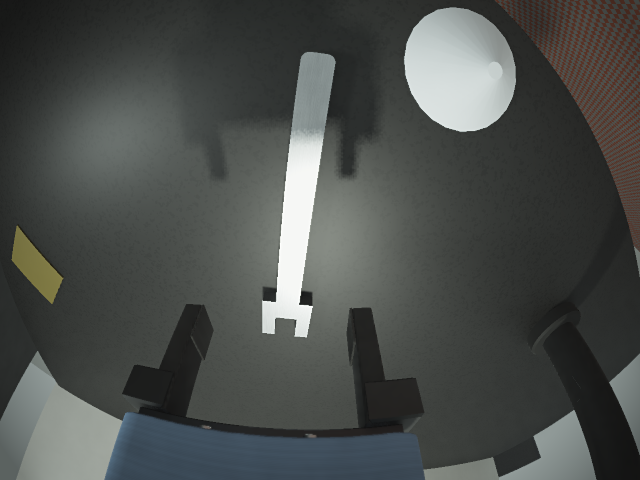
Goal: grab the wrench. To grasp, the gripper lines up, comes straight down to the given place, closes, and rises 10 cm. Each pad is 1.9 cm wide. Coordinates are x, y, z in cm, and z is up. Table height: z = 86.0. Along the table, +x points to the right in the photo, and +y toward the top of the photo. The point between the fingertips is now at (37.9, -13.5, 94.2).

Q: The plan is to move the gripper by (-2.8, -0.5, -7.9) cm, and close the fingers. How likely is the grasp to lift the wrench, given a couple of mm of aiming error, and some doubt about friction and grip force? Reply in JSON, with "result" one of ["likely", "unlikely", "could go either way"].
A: {"result": "unlikely"}

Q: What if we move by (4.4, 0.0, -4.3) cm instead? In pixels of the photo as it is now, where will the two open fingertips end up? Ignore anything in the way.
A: (300, 265) and (411, 264)

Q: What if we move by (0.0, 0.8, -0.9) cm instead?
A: (210, 294) and (347, 296)

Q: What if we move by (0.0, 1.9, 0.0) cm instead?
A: (198, 290) and (350, 292)

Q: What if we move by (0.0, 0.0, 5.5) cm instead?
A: (177, 419) and (359, 432)
